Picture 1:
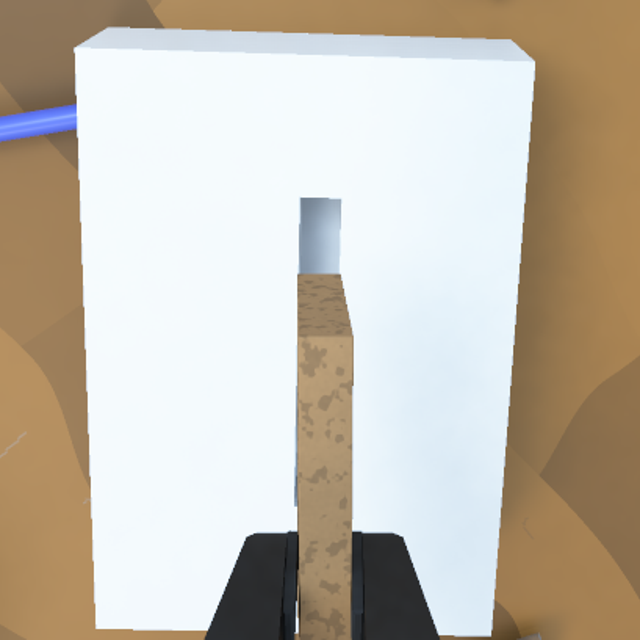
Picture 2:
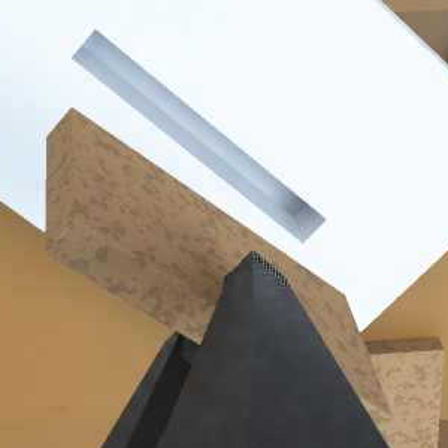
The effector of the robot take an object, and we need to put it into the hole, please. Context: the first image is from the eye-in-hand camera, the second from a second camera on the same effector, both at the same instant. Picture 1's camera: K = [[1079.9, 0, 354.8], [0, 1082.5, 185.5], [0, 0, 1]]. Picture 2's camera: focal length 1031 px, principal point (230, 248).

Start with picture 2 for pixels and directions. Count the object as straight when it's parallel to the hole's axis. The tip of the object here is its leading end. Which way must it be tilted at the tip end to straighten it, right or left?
right
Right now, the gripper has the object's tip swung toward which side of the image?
Left
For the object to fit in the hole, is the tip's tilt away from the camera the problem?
No
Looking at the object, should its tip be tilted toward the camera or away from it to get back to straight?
away
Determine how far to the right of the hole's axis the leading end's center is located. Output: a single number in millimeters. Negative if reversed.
-2
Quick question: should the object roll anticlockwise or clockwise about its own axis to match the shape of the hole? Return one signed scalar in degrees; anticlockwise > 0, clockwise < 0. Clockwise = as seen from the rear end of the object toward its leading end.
-1
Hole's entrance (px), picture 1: (316, 358)
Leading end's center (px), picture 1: (318, 468)
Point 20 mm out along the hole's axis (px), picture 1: (314, 405)
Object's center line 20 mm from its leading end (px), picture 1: (322, 525)
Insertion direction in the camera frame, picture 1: [-0.01, -0.27, 0.96]
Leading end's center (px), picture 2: (206, 220)
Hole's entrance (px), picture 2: (205, 142)
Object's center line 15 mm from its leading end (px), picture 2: (217, 268)
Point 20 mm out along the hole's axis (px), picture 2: (210, 179)
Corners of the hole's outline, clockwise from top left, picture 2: (95, 28), (327, 219), (302, 243), (70, 57)
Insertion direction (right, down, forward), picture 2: [-0.08, -0.45, 0.89]
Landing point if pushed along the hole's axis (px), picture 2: (195, 142)
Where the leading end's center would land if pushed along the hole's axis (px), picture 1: (322, 366)
